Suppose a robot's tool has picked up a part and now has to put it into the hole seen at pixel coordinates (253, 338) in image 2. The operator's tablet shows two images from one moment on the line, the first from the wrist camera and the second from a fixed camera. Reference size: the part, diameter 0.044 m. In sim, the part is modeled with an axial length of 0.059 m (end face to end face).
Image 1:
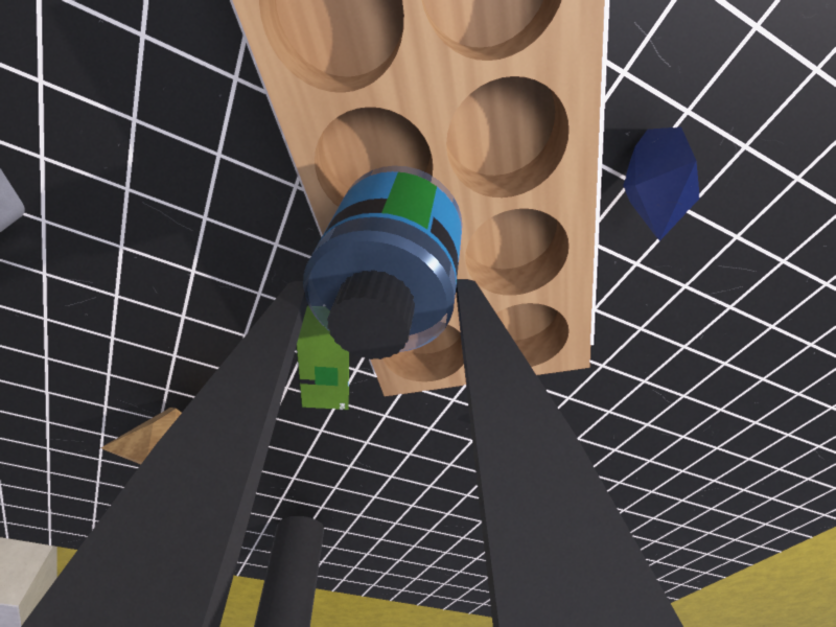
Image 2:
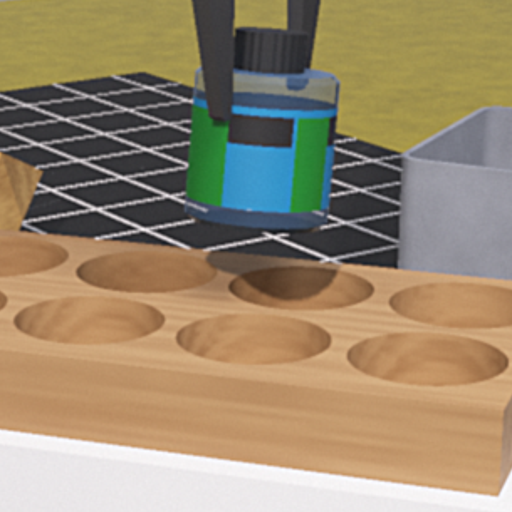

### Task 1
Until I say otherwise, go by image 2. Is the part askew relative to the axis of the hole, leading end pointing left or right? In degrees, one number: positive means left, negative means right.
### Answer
4

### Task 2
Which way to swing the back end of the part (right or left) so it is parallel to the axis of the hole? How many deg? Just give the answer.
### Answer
4° left

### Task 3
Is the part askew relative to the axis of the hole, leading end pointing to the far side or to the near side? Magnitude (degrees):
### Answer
7° to the near side

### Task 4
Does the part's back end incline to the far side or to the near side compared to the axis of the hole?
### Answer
Far side

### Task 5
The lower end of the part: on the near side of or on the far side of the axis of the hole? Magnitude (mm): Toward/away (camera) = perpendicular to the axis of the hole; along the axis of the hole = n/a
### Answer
44.6 mm to the far side

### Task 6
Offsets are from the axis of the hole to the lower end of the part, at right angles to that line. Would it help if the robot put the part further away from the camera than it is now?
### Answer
No
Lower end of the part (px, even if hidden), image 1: (401, 222)
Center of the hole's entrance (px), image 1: (507, 141)
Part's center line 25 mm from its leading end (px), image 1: (390, 259)
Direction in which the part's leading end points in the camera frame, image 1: [0.12, -0.62, 0.78]
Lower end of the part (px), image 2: (255, 221)
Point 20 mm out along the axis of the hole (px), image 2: (254, 272)
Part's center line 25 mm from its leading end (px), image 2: (262, 141)
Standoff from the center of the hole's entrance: 22.5 mm
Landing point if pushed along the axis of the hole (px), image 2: (254, 291)
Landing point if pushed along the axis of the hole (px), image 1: (403, 194)
